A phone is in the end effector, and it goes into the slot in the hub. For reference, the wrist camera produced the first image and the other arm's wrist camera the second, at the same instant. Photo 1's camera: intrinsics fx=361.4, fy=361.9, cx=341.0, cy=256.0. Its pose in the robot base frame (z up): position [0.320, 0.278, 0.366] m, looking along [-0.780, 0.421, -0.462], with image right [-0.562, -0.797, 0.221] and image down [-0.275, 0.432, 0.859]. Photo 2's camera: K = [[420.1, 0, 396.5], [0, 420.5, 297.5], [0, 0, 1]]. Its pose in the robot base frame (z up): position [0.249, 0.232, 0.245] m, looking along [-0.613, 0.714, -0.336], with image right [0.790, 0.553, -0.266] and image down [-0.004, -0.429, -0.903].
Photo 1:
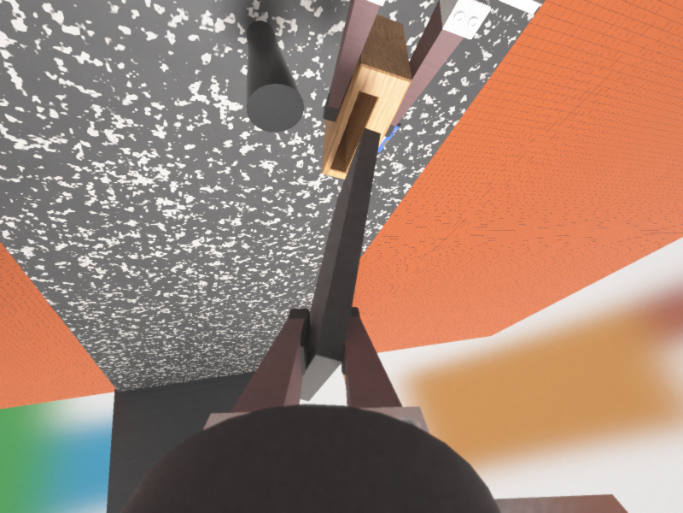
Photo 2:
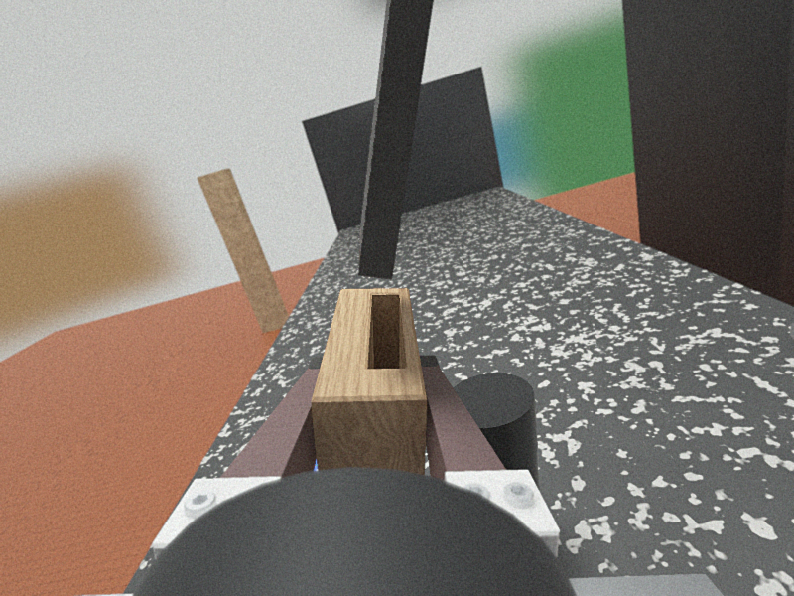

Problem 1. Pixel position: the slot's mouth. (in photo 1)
(351, 137)
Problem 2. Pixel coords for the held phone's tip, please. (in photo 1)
(356, 169)
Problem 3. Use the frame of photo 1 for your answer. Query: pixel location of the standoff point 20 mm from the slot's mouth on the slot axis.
(351, 156)
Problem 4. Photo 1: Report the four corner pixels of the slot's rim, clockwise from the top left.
(359, 91), (378, 97), (345, 173), (329, 169)
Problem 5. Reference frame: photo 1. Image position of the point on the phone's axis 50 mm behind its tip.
(344, 227)
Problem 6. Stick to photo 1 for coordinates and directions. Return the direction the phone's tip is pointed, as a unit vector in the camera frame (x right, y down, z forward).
[0.16, -0.79, 0.59]
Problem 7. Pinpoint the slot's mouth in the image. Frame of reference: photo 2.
(386, 323)
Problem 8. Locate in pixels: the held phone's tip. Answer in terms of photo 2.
(373, 250)
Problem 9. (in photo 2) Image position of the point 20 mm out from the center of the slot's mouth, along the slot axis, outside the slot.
(385, 274)
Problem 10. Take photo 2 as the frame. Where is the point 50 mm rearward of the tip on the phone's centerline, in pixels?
(392, 101)
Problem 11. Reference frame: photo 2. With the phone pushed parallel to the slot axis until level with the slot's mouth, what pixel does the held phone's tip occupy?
(375, 320)
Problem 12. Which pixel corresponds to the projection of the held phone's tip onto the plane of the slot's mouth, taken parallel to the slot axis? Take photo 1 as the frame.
(356, 141)
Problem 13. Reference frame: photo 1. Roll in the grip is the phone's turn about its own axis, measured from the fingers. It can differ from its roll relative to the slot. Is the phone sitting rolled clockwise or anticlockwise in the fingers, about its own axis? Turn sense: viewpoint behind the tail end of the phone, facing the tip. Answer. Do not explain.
Clockwise
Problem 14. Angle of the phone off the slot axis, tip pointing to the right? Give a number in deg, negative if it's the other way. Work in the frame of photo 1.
+8.2
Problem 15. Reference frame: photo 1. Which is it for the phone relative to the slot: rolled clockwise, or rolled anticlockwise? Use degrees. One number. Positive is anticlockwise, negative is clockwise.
+2.3
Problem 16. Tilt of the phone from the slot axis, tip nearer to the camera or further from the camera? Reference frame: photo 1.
Further
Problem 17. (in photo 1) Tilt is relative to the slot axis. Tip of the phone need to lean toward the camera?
Yes
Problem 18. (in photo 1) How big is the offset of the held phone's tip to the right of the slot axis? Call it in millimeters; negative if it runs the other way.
+3.2
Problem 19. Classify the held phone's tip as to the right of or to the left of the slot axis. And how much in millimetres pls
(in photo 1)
Right, 3.2 mm
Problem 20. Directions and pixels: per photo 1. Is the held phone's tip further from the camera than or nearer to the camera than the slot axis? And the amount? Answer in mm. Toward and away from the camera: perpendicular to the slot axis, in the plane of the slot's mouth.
Further, 3.9 mm
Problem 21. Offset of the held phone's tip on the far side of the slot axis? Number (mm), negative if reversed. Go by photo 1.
+3.9
